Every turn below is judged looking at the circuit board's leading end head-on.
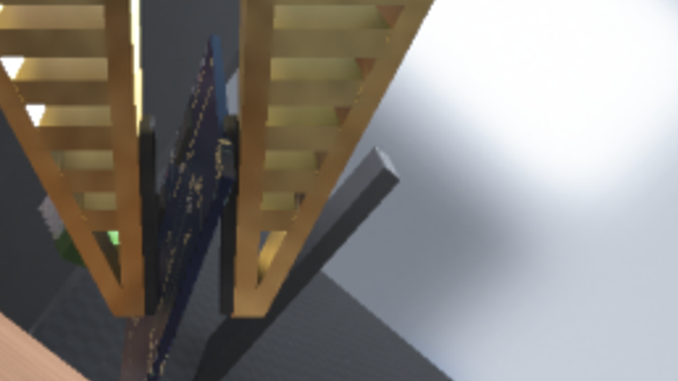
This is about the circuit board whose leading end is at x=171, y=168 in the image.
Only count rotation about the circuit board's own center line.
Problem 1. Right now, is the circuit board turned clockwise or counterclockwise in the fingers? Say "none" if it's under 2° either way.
counterclockwise

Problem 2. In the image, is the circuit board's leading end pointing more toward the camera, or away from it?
away

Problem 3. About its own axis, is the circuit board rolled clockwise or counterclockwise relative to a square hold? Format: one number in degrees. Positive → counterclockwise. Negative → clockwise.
18
